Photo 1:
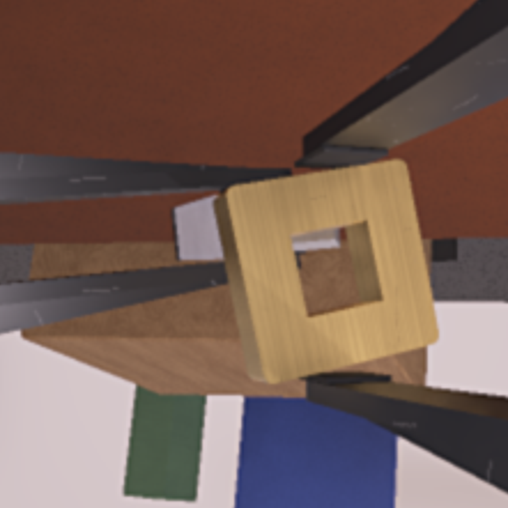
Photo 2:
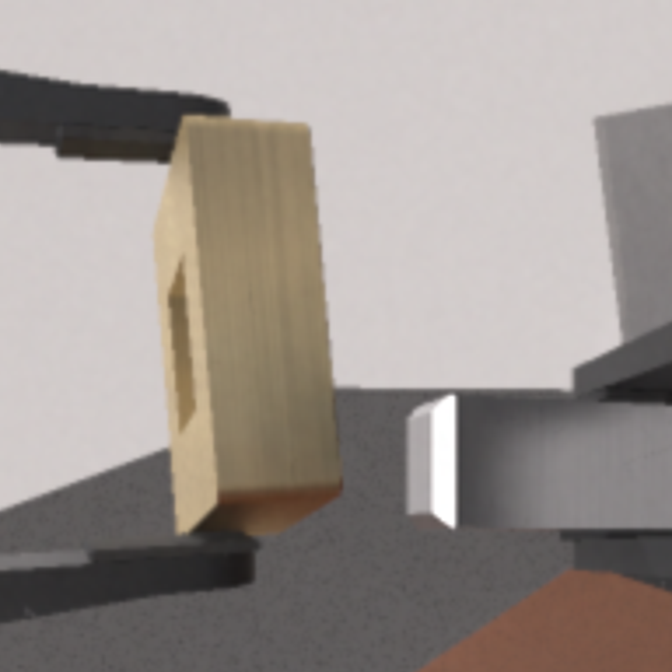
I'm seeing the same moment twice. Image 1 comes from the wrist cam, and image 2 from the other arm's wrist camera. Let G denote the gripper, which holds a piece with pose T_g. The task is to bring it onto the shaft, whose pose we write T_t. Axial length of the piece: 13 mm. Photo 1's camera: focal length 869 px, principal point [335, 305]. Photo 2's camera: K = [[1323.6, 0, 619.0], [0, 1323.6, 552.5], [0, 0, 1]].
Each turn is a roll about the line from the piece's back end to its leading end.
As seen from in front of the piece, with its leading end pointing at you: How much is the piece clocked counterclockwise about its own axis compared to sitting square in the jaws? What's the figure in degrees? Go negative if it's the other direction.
-11

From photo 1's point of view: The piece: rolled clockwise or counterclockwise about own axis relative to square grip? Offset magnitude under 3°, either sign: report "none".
Counterclockwise

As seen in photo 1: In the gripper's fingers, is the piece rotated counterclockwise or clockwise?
Counterclockwise
